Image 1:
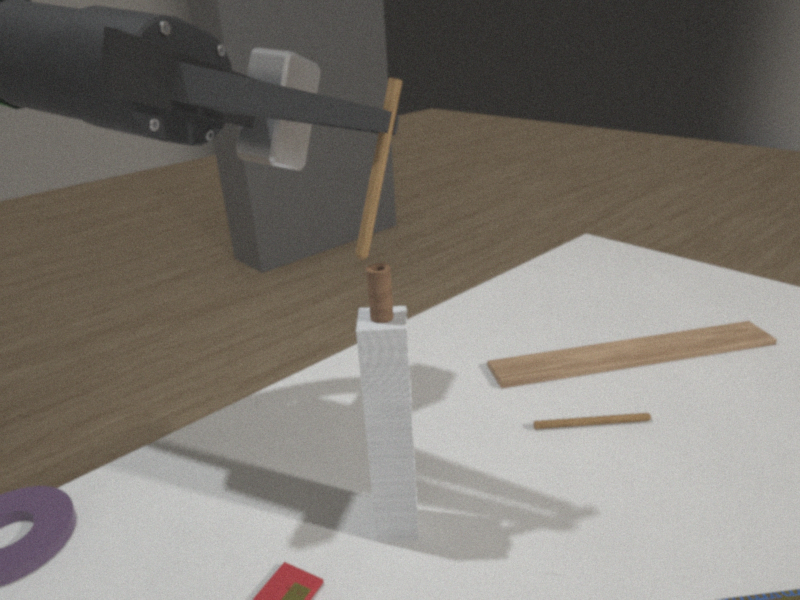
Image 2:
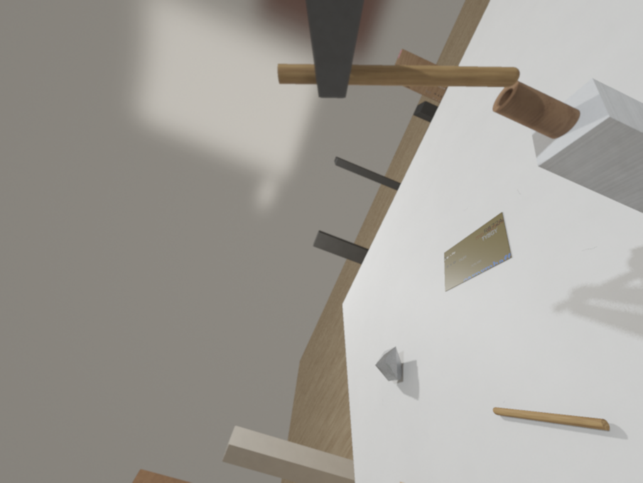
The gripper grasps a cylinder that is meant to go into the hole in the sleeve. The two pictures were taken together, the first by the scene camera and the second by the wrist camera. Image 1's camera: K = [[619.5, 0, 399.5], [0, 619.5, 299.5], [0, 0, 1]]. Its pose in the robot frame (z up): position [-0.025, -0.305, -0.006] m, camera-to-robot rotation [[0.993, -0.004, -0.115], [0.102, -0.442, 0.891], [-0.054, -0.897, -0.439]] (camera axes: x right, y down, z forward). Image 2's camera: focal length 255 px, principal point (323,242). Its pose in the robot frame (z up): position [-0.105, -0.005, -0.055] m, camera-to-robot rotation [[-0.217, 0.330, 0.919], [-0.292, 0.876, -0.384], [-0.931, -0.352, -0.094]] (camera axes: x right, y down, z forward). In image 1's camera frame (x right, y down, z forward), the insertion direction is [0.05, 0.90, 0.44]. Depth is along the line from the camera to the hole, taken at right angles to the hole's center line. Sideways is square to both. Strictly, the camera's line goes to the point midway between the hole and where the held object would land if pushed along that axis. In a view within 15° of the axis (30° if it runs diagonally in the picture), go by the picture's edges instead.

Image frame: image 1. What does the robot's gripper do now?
Tilt the cylinder's rear end 15.6 deg left and 13.0 deg closer to the camera, pivoting on its tip. Move the cylinder 6.3 mm right and 3.5 mm closer to the camera. Then slide it straight in.

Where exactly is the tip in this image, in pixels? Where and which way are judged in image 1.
(360,259)

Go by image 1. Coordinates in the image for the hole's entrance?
(378,267)

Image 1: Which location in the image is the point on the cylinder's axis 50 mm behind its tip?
(386,126)

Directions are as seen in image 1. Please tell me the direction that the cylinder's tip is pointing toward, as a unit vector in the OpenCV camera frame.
[-0.20, 0.96, 0.21]

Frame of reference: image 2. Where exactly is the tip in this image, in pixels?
(517,77)

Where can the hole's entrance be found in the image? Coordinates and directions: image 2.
(504,96)

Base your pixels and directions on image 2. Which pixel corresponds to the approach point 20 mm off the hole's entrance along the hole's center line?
(446,69)

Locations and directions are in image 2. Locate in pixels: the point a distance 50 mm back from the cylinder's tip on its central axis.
(338,74)

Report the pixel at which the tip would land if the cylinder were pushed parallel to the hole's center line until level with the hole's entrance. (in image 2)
(525,81)

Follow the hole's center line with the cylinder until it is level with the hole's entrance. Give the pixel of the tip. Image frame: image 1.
(361,265)
